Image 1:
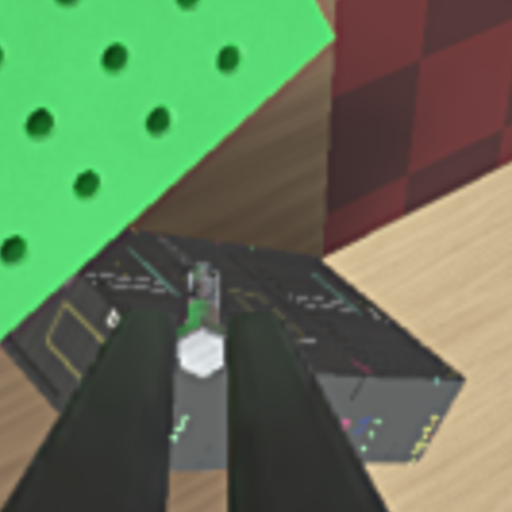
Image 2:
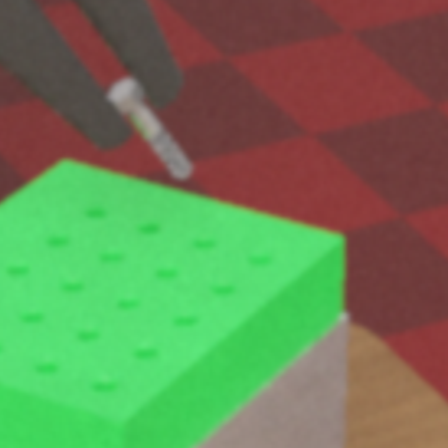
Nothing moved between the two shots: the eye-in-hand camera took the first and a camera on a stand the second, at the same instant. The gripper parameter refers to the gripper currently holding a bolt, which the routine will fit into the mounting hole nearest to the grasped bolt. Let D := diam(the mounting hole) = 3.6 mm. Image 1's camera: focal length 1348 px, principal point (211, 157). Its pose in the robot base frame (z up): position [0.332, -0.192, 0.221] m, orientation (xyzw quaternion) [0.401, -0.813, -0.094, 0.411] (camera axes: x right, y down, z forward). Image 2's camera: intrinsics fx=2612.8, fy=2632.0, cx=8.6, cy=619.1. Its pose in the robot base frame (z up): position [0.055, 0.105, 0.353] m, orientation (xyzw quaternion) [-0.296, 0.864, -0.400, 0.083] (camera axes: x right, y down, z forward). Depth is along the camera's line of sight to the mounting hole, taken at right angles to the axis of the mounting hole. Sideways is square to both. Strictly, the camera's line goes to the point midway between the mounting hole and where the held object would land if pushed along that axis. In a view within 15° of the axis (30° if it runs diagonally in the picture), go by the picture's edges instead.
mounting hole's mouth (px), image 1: (88, 185)
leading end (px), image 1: (203, 275)
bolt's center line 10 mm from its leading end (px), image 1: (202, 316)
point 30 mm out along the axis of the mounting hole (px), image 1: (221, 298)
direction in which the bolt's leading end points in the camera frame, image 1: [0.00, -0.32, 0.95]
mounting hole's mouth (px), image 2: (185, 319)
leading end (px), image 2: (184, 172)
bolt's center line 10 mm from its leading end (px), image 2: (149, 126)
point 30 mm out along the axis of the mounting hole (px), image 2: (183, 149)
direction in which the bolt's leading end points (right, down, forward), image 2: [0.57, 0.60, 0.56]
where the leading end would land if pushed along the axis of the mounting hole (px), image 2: (185, 317)
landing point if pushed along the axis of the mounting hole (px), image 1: (91, 180)

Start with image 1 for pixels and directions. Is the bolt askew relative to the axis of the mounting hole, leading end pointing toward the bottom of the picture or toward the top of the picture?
up

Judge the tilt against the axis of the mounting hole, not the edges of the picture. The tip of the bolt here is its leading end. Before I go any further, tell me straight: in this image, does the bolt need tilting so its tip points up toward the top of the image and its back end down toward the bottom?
No

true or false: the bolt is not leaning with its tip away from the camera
false

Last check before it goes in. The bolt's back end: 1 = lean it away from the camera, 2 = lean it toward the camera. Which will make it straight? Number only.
1
